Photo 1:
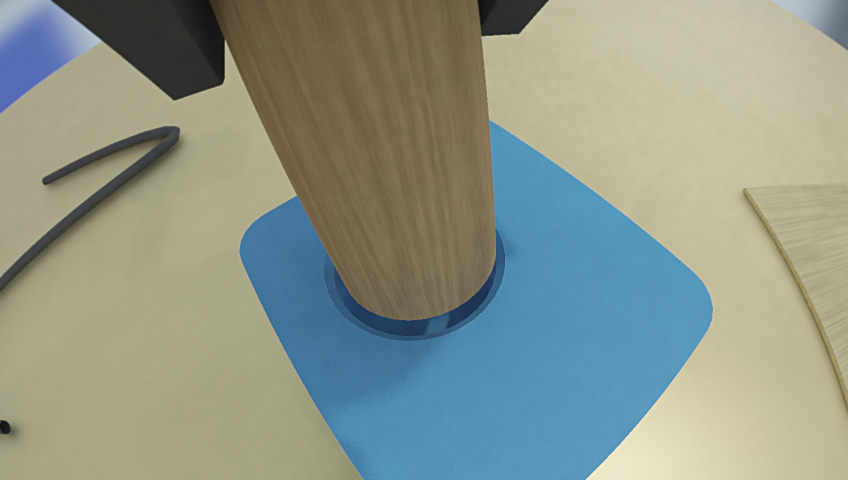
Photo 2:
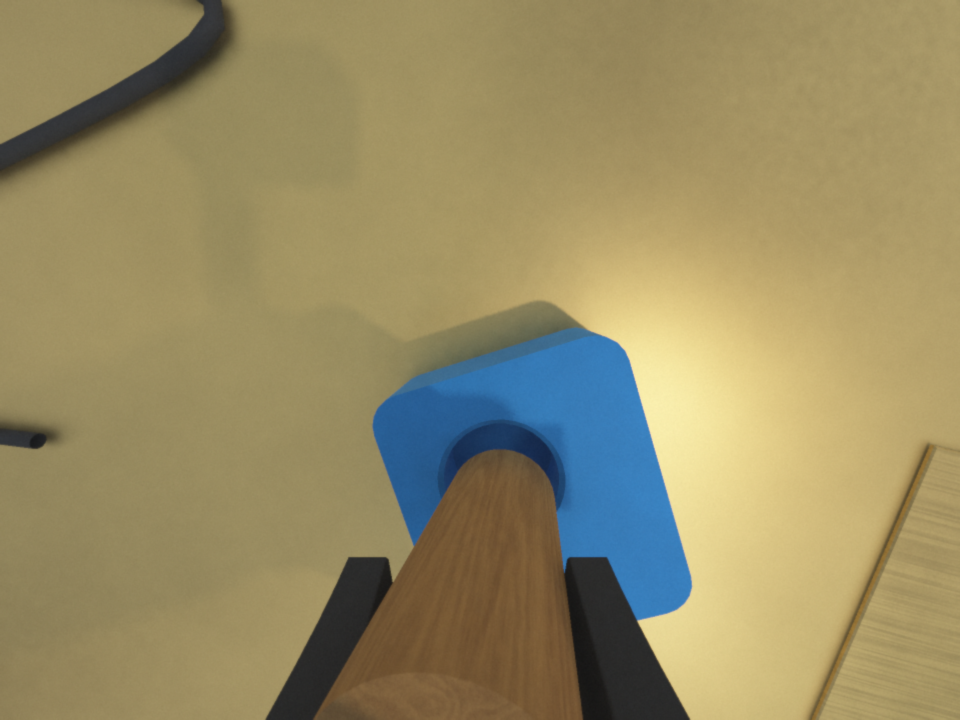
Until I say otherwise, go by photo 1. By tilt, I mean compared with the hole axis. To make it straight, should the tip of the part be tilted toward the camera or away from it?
The tip should be tilted 5° away from the camera.
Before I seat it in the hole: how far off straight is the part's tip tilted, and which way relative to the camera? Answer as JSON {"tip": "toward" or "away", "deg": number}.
{"tip": "toward", "deg": 5}
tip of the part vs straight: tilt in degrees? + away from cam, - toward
-5°
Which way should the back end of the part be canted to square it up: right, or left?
It should be canted right.
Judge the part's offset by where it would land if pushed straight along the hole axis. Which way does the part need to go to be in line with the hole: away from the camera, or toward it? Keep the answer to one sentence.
It needs to go away from the camera.
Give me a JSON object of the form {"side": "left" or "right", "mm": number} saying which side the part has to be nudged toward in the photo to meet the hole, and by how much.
{"side": "left", "mm": 0.9}
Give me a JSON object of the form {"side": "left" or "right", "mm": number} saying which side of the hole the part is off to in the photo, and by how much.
{"side": "right", "mm": 0.9}
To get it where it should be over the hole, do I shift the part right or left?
left
